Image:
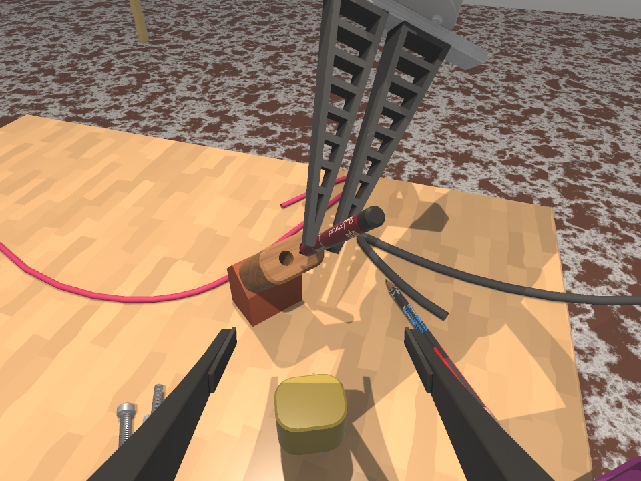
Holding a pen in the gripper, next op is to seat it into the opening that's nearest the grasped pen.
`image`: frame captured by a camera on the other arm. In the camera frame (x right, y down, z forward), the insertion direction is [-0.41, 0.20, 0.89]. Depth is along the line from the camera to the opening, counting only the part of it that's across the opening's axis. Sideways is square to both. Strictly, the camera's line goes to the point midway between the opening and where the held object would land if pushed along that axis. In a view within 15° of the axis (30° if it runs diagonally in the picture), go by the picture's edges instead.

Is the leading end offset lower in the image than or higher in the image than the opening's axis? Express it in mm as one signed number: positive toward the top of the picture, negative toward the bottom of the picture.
-0.5
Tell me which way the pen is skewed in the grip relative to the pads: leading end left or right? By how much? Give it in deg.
3 deg right
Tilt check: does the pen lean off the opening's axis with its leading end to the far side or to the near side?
Far side
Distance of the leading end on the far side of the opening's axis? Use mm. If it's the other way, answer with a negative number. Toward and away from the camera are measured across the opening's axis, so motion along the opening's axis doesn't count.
-0.3
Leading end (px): (299,252)
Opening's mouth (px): (286,258)
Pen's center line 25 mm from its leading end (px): (315,245)
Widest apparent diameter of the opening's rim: 16 px
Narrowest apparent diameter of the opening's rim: 14 px
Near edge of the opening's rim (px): (279,261)
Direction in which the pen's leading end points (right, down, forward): [-0.34, 0.17, 0.92]
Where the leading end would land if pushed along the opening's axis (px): (286,259)
